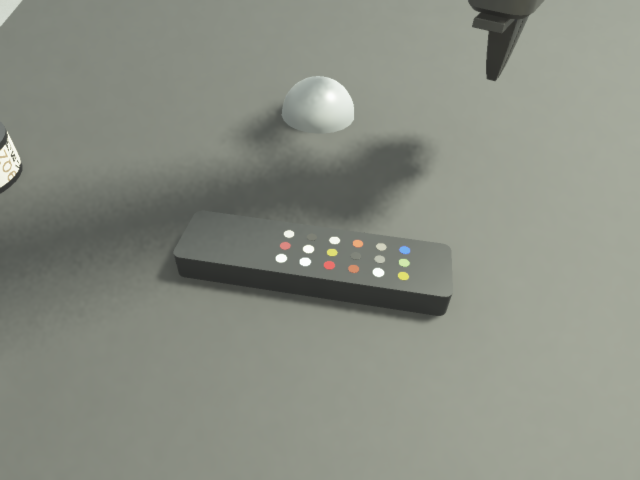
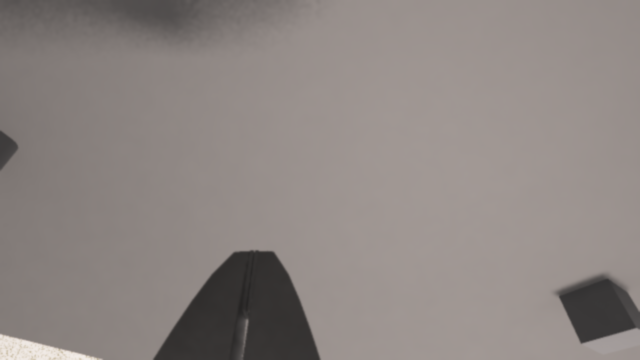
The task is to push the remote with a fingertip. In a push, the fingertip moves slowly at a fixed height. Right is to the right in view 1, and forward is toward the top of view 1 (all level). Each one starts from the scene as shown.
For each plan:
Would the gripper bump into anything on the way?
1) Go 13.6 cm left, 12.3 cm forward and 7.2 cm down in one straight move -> Yes.
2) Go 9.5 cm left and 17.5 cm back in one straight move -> No.
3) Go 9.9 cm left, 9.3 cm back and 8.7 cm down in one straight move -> Yes.
